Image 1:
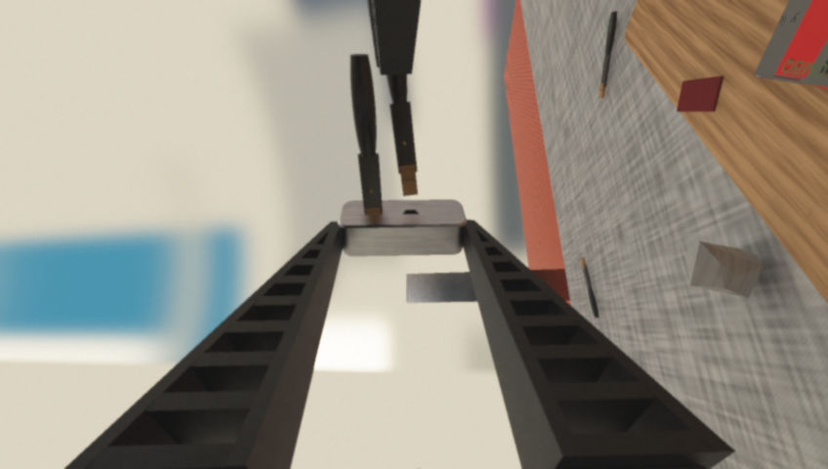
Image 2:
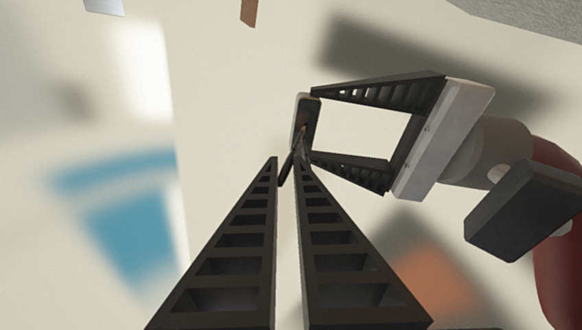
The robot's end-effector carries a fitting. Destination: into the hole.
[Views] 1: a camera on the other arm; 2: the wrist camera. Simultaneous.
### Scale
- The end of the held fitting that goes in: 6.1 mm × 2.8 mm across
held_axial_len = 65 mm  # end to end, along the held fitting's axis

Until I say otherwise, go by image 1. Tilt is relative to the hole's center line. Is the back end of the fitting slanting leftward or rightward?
It slants leftward.
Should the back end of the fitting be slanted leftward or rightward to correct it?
It should be slanted rightward.
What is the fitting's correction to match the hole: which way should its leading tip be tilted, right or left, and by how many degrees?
Left, 7 degrees
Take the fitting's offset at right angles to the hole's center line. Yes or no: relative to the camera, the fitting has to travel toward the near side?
Yes
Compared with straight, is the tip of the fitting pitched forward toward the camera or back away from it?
The tip is pitched forward toward the camera.
